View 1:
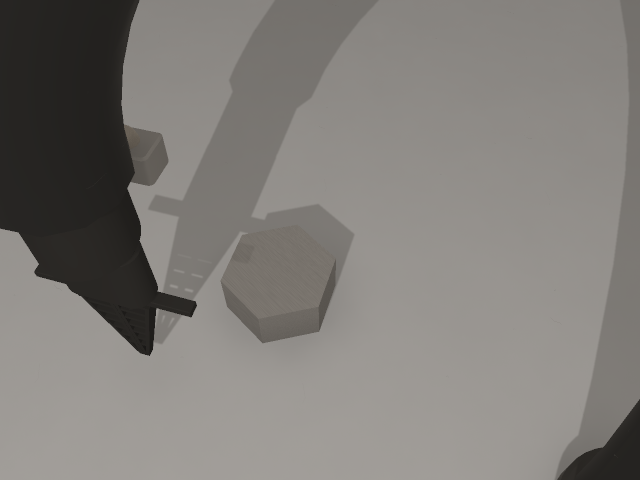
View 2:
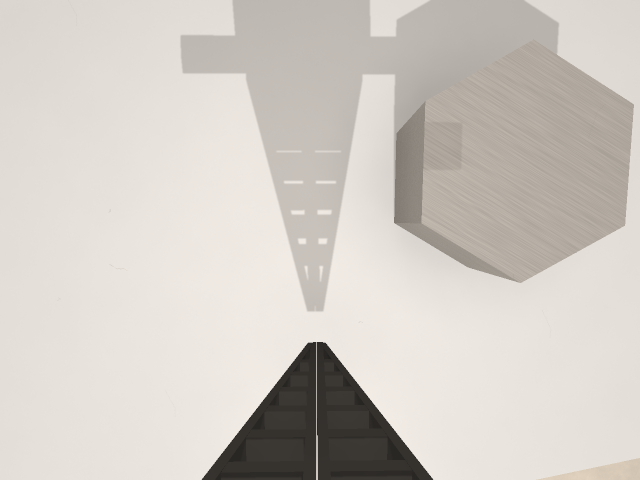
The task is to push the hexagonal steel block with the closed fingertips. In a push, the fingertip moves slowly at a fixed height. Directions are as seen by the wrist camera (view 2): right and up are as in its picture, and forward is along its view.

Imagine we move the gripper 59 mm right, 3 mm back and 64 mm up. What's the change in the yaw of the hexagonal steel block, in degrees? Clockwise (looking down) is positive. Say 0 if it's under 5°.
0

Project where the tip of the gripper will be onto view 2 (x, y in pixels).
[446, 209]
